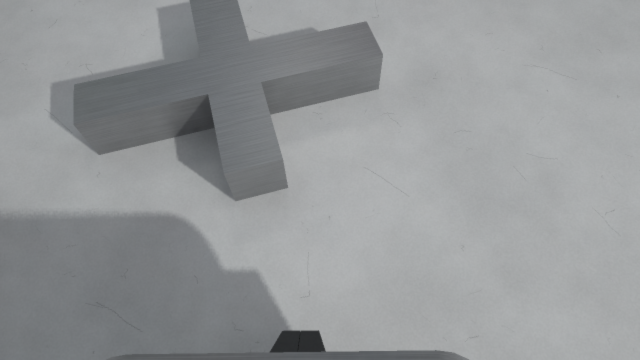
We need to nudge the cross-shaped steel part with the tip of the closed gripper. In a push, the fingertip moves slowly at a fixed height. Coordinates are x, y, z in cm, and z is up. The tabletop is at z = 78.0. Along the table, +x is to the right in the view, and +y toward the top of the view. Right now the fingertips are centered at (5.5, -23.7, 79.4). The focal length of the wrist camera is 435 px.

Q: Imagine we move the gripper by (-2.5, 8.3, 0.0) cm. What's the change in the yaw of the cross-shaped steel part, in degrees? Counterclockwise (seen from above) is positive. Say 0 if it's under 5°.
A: 0

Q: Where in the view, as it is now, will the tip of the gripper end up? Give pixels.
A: (246, 132)

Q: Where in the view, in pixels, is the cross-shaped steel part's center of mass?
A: (235, 86)

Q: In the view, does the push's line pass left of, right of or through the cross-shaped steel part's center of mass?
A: Through it

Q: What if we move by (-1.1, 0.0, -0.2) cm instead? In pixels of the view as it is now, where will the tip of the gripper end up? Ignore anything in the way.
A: (268, 337)

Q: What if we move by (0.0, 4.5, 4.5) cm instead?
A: (294, 143)

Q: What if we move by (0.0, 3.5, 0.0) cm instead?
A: (303, 236)

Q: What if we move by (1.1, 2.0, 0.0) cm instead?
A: (334, 276)

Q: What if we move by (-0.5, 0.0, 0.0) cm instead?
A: (285, 336)
